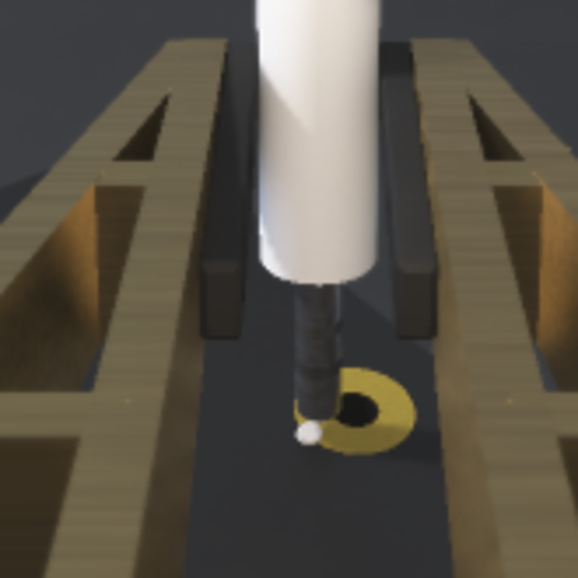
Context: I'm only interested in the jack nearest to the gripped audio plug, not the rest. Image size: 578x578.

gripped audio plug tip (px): [318, 414]
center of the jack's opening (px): [354, 410]
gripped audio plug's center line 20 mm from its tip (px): [318, 183]
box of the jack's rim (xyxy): [329, 392, 379, 428]
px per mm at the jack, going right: 12.3
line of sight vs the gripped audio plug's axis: 56.1°
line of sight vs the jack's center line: 48.5°
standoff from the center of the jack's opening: 1.7 mm
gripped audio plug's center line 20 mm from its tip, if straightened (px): [335, 203]
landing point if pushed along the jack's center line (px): [317, 430]
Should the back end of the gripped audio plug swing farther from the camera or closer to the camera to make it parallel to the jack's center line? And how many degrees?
7.7° closer
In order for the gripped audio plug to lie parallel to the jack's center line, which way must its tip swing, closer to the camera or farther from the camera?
farther
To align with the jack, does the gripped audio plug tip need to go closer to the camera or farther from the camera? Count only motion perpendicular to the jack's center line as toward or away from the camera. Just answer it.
farther
